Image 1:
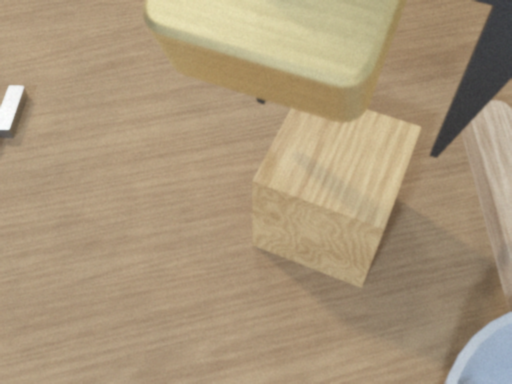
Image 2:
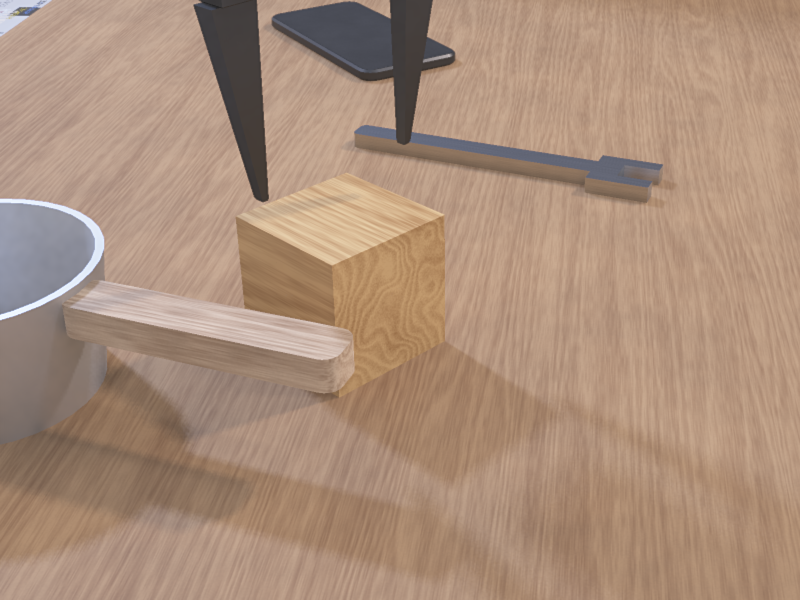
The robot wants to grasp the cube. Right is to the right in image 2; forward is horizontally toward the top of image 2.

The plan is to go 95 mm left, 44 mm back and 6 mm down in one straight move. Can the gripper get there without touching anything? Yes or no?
Yes
